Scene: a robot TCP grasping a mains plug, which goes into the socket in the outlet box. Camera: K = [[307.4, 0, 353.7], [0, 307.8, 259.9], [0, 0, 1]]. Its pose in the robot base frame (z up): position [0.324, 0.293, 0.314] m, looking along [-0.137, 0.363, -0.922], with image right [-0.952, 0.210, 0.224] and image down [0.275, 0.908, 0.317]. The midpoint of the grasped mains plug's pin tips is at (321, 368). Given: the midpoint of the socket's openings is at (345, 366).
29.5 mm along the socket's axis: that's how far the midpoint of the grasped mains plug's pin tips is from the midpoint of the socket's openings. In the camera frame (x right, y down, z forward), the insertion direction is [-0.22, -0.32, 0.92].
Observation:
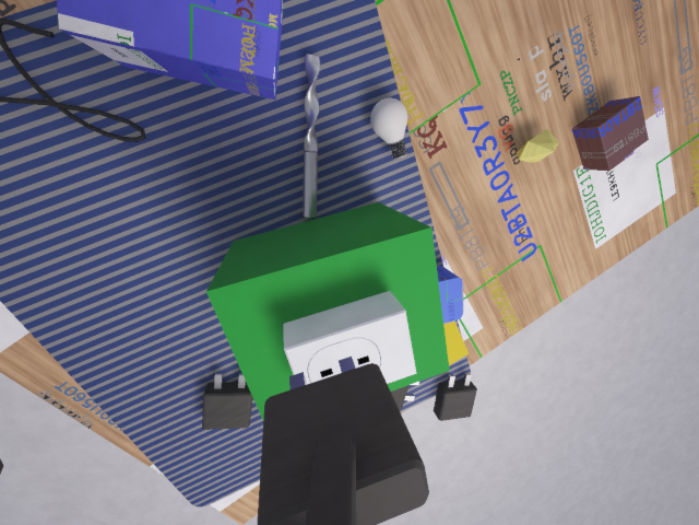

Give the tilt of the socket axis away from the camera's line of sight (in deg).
39
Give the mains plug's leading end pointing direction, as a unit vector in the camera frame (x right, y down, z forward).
[-0.22, -0.32, 0.92]
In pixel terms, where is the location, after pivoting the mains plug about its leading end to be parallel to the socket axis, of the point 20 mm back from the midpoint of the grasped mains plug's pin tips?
(328, 402)
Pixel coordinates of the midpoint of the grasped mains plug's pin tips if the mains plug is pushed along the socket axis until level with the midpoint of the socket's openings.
(314, 333)
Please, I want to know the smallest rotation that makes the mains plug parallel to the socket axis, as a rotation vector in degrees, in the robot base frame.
[0, 0, 0]
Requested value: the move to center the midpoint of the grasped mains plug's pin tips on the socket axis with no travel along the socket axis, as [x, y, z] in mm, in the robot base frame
[-10.7, 27.0, 0.0]
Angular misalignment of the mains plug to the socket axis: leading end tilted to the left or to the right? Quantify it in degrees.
0°
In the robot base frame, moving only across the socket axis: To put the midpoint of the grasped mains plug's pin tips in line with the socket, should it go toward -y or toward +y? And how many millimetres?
27.0 mm +y
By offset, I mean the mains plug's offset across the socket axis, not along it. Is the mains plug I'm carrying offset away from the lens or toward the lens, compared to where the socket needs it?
It's offset toward the lens.
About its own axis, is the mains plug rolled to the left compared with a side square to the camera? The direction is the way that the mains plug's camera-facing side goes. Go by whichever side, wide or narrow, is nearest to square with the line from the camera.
yes
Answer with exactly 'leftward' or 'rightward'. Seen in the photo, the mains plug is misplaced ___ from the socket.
leftward
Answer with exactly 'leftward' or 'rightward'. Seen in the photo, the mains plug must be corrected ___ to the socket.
rightward
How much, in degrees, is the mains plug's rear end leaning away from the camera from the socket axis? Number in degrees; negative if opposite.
0
